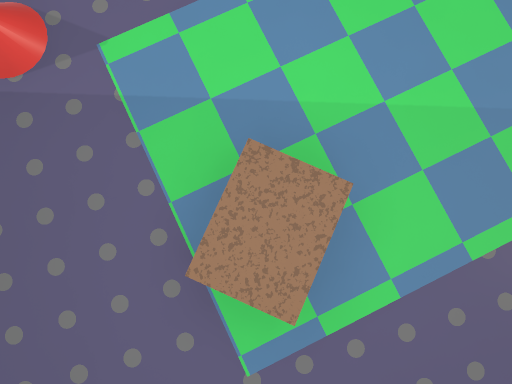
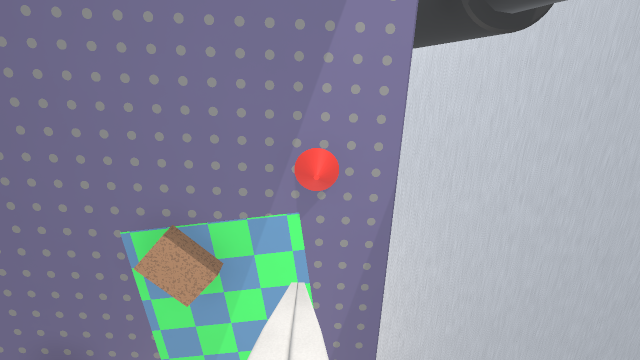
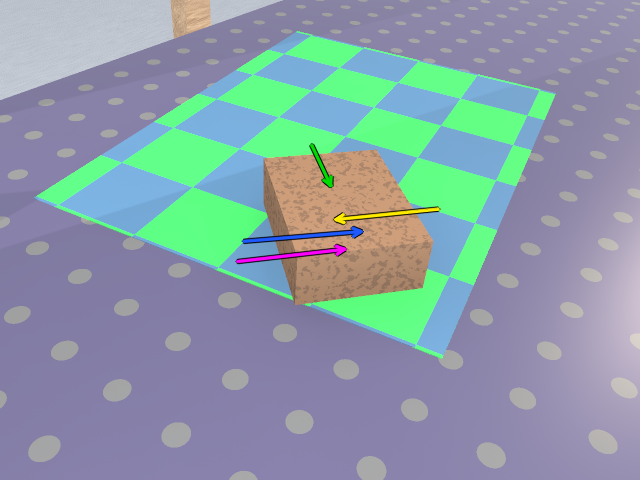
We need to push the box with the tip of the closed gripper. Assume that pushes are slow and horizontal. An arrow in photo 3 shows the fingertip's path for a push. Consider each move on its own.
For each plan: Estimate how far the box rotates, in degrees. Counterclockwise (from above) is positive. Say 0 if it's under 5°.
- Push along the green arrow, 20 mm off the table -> 0
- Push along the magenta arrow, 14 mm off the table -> 29
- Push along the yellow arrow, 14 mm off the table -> 0
